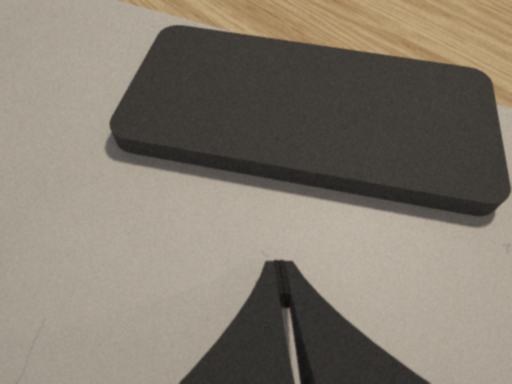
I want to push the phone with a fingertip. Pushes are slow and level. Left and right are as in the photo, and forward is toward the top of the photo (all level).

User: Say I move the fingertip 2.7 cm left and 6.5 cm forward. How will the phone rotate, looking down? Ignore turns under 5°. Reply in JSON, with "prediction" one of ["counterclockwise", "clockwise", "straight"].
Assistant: {"prediction": "clockwise"}

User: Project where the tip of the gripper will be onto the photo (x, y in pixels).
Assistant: [213, 126]

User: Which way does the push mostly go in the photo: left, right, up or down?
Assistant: up

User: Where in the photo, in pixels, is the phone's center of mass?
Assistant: [308, 107]
